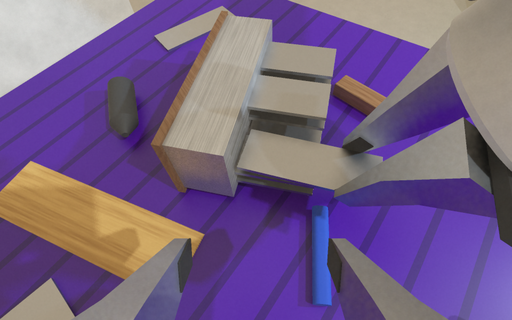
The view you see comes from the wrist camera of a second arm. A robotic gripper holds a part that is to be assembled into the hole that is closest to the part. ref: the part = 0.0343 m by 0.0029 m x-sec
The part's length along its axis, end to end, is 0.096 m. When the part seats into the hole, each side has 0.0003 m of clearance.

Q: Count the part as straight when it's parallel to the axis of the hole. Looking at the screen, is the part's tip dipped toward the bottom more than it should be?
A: No

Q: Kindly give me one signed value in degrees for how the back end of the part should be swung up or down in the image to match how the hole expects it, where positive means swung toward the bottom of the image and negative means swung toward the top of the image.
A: -3°

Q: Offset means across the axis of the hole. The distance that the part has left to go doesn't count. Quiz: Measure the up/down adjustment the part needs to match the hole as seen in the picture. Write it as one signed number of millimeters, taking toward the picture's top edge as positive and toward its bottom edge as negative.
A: +1.8 mm

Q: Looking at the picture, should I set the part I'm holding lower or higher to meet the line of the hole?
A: higher

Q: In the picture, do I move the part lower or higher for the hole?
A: Move it higher in the picture.
